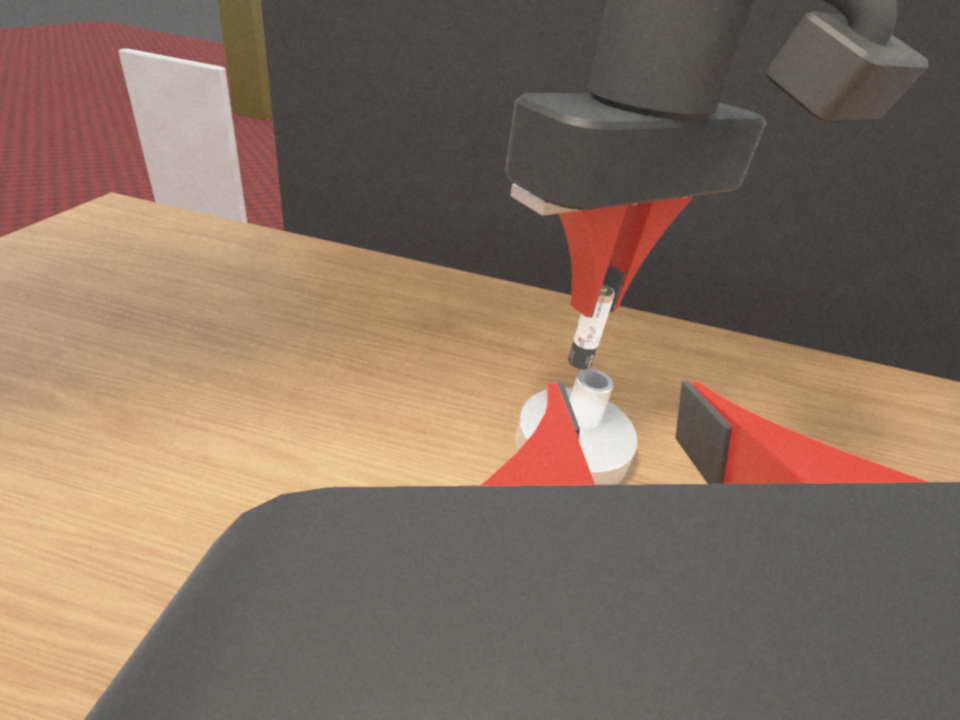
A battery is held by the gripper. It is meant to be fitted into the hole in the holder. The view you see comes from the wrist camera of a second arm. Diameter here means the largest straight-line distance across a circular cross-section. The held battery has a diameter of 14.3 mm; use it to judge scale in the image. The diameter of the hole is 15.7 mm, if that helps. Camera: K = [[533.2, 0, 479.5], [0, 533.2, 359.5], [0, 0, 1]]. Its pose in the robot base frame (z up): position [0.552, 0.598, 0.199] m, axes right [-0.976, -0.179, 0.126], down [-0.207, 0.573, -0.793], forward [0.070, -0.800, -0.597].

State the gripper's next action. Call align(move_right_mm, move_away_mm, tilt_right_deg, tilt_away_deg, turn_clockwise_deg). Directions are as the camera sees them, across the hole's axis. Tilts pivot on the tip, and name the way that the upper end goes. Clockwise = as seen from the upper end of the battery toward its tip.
align(11.7, -9.1, 0, 0, 0)
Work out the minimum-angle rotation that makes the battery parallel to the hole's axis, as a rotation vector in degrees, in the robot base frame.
[0, 0, 0]
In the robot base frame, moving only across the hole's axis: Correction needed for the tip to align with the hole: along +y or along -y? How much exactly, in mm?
+y, 10.9 mm
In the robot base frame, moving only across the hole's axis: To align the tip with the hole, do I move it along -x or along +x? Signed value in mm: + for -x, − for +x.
10.1
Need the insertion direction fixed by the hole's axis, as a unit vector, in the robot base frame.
[0.00, 0.00, -1.00]
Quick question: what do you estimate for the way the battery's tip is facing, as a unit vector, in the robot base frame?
[0.00, 0.00, -1.00]
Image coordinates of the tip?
(579, 362)
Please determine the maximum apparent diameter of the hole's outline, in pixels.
27 px
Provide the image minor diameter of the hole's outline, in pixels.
16 px
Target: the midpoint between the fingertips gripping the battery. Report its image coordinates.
(593, 308)
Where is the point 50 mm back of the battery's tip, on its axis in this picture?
(601, 289)
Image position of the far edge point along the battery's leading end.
(581, 356)
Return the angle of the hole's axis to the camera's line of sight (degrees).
54°
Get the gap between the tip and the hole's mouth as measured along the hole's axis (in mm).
2.4 mm
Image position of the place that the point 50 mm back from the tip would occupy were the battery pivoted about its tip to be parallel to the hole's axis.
(601, 289)
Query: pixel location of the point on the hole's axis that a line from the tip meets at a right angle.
(596, 377)
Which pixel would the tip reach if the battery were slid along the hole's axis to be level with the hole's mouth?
(578, 365)
